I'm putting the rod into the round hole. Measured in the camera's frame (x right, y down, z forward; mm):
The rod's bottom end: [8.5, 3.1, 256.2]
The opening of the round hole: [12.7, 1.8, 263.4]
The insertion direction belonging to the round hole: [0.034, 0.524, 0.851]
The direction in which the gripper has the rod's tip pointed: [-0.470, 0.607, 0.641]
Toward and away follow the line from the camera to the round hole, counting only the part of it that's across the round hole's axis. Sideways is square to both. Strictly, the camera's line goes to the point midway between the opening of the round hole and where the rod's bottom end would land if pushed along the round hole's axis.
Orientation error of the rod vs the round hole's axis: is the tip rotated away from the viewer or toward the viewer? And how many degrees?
13° toward
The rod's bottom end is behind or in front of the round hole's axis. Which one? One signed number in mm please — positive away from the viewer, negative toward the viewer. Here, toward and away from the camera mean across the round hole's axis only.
-5.0
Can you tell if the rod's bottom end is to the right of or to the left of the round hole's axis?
left
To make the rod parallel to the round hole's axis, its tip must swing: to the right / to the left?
right
